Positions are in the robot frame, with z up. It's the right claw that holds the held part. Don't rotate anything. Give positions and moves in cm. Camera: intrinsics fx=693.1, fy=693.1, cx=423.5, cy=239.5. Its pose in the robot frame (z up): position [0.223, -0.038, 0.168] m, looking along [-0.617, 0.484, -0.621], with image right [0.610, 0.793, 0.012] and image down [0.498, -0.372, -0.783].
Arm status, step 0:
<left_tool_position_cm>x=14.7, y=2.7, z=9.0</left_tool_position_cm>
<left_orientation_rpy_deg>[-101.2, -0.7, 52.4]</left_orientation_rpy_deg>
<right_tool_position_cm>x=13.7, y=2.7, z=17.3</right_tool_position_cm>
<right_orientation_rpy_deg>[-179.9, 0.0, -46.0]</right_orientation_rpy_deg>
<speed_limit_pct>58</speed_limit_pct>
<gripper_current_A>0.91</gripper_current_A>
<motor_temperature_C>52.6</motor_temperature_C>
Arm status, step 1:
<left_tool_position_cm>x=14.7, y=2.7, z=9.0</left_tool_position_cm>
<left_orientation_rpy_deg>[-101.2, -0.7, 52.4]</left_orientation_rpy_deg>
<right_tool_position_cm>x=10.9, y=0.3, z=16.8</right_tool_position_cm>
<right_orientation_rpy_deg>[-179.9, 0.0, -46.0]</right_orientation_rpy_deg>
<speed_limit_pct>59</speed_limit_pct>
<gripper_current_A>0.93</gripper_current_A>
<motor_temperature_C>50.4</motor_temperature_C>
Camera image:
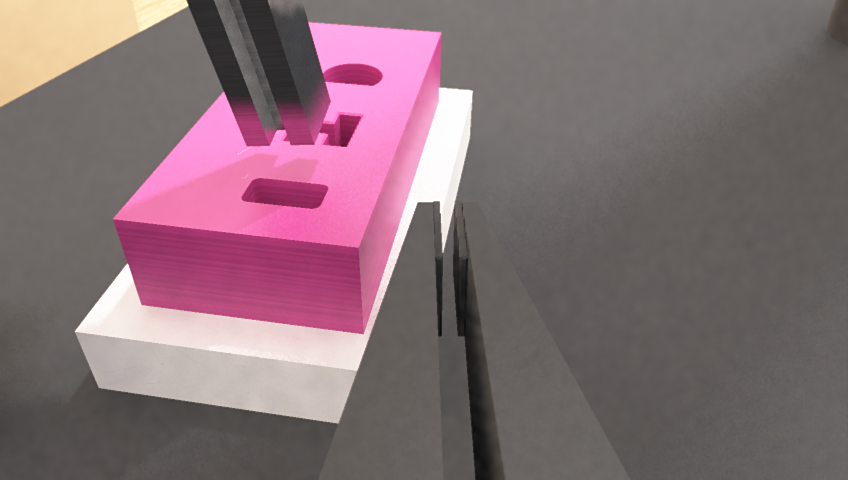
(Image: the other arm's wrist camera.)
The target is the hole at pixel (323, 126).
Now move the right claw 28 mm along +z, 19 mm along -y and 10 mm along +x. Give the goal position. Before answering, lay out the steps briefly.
Now at x=10.9, y=0.3, z=16.8
Move by x=1.0, y=-1.9, z=2.8
x: 10.9 + 1.0 = 11.9
y: 0.3 - 1.9 = -1.6
z: 16.8 + 2.8 = 19.6
Final answer: x=11.9, y=-1.6, z=19.6
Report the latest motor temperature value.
50.4 C
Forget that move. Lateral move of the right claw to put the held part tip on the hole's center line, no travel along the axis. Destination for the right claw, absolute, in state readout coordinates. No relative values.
x=9.8, y=1.7, z=16.8
